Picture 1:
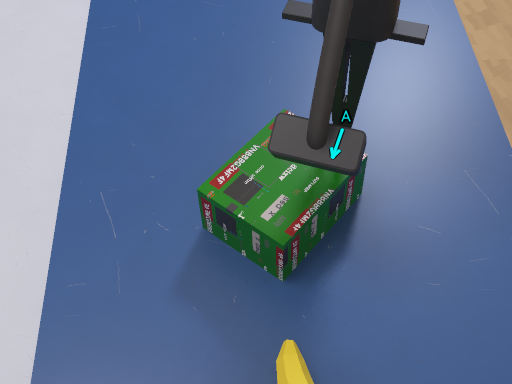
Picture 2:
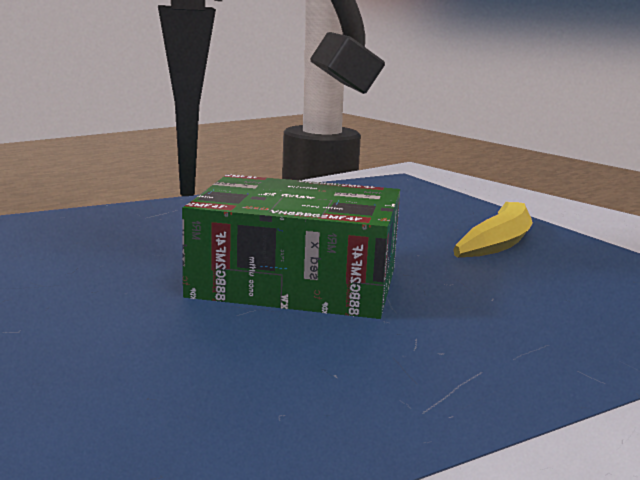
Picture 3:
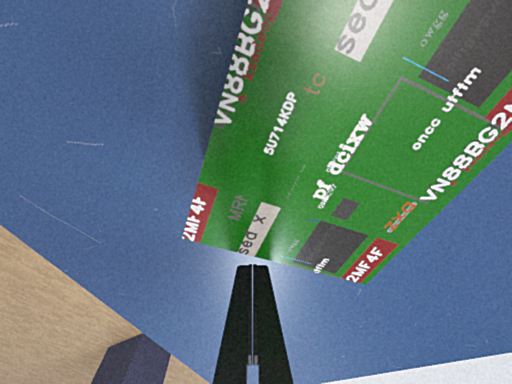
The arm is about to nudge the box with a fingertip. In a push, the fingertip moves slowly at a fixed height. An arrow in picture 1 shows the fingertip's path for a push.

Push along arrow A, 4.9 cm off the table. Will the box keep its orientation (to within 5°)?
No.
